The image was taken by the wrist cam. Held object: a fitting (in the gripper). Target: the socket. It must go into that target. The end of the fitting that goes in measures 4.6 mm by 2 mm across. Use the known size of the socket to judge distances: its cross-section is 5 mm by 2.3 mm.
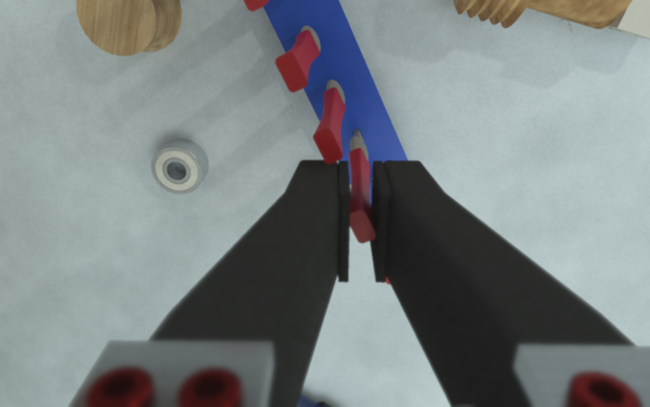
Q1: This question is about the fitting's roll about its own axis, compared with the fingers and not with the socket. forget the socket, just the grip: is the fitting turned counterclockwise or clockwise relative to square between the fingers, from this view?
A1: counterclockwise
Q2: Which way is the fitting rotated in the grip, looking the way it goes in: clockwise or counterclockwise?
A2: counterclockwise
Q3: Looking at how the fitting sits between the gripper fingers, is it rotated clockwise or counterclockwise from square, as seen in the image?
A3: Counterclockwise
